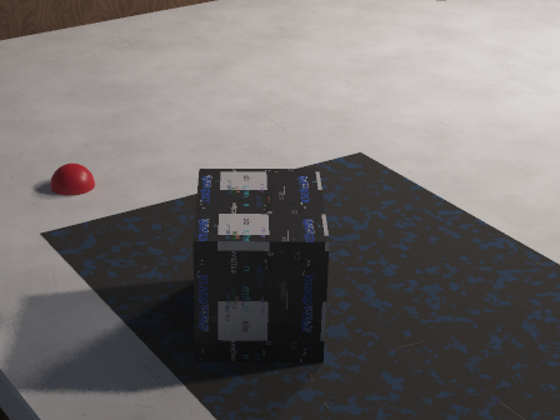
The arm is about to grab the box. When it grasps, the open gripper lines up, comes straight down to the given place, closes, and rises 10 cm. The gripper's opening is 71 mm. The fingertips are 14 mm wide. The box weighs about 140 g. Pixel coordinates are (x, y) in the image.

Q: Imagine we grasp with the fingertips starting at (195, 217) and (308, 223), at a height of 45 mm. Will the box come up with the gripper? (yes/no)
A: no
